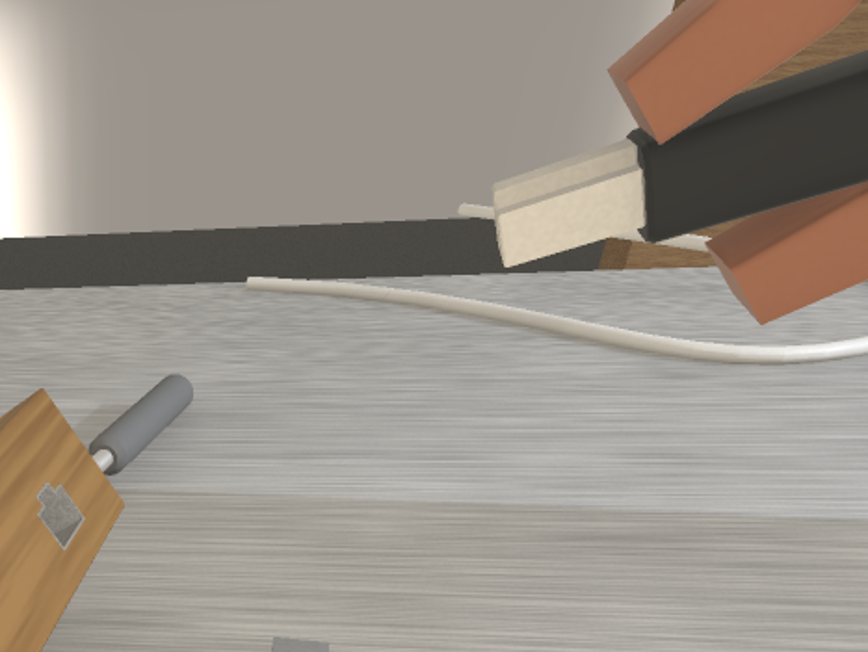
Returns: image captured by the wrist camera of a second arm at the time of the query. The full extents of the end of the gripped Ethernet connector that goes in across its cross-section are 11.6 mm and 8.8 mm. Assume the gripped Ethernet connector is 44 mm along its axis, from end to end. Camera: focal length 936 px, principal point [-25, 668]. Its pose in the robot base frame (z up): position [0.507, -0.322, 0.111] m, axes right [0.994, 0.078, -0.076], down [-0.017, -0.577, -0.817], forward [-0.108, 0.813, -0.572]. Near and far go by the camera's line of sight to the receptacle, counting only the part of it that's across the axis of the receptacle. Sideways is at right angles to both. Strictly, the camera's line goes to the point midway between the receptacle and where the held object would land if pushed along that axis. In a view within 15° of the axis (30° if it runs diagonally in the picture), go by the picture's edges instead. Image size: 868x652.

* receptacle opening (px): [61, 516]
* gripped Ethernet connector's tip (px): [498, 231]
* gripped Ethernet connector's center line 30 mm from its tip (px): [794, 138]
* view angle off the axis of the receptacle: 61°
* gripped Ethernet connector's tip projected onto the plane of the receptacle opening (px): [55, 501]
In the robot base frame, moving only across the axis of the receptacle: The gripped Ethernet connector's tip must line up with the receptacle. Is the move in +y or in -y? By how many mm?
-y, 2 mm
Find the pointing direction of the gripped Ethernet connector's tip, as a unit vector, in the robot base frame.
[-0.91, 0.27, -0.32]
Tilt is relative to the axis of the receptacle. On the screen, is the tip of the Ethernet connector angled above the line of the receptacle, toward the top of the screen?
Yes
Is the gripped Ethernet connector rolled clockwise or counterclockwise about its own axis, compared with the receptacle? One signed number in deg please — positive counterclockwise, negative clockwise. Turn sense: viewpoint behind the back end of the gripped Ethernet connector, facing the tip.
1
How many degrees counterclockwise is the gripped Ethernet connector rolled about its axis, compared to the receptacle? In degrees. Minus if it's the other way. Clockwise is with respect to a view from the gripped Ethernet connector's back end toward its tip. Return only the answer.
1
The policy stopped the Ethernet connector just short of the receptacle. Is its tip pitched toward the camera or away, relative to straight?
Its tip is pitched toward the camera.
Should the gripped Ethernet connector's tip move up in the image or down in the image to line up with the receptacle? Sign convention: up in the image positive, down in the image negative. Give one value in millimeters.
-3
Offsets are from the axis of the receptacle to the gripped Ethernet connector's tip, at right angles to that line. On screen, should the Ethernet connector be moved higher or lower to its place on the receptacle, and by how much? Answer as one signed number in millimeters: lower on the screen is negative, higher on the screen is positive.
-3 mm
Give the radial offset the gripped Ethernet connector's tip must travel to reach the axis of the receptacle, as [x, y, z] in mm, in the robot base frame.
[1.1, -1.7, -2.1]
